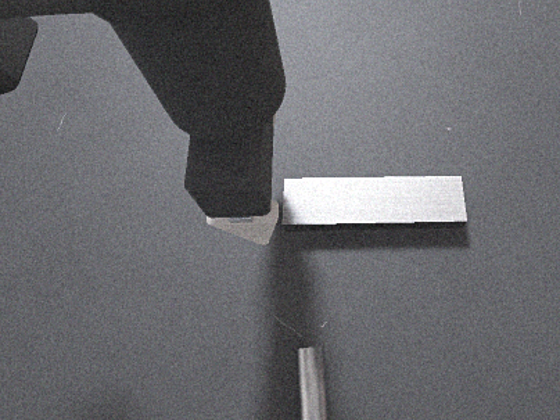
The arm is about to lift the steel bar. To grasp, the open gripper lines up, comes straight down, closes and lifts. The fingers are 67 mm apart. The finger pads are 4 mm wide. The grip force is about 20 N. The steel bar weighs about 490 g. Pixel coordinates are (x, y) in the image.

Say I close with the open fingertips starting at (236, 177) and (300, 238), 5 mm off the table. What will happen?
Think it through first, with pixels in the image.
Way in: clear.
The fingers overlap it by 10 mm from their tips.
They only catch its edge, so the first finger pushes it aside.
Answer: A finger catches its edge, and pushes it aside.
